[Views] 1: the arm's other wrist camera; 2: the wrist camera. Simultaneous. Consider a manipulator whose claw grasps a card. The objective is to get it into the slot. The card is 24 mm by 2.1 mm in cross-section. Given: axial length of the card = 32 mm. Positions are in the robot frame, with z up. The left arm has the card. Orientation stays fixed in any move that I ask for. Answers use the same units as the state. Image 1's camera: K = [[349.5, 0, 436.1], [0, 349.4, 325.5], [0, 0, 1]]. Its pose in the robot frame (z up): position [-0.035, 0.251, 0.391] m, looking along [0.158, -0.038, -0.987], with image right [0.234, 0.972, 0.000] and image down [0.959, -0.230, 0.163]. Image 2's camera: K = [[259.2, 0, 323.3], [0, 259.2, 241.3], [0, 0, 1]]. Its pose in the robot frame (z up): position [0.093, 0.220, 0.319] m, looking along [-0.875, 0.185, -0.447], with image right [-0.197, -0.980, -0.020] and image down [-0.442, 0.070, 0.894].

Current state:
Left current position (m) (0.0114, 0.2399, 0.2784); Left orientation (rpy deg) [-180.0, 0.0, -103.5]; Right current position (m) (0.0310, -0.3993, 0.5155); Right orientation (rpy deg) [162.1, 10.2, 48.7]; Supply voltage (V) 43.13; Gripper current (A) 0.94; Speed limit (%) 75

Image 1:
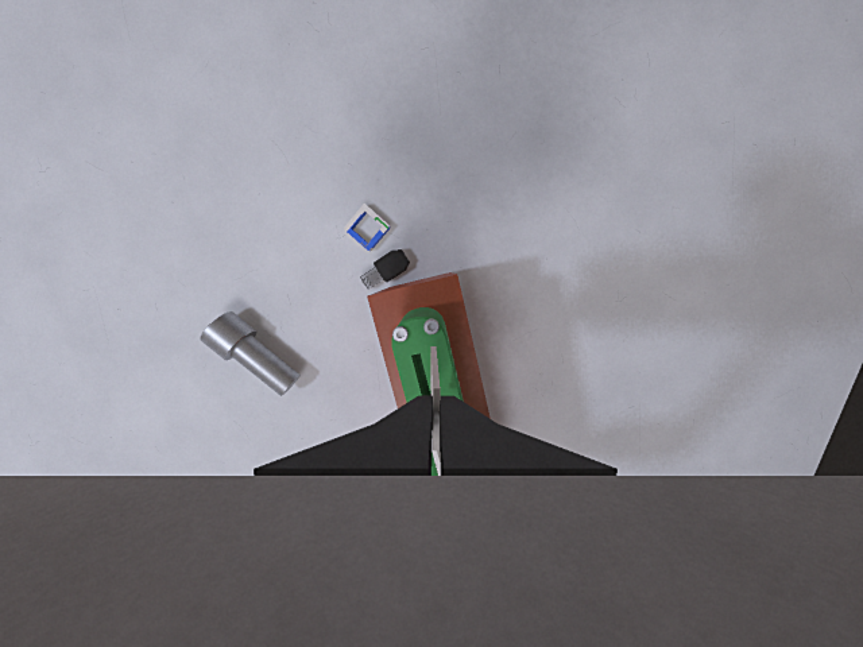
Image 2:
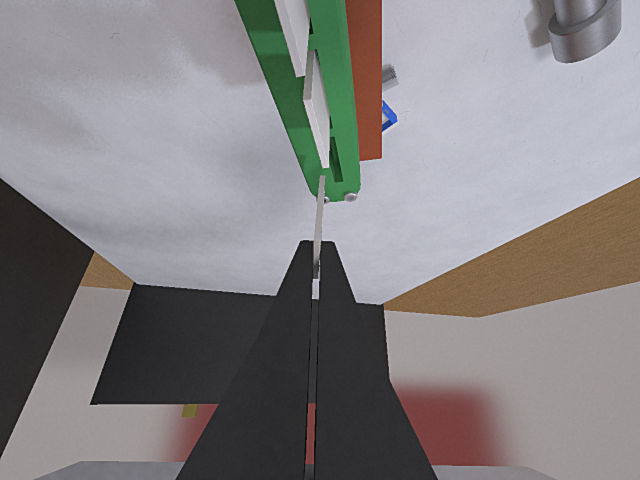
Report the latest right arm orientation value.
[162.1, 10.2, 48.7]
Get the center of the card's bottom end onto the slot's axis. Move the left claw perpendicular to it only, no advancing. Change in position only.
(0.0066, -0.0066, 0.0000)
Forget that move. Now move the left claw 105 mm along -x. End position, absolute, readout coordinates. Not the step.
(-0.0936, 0.2399, 0.2784)
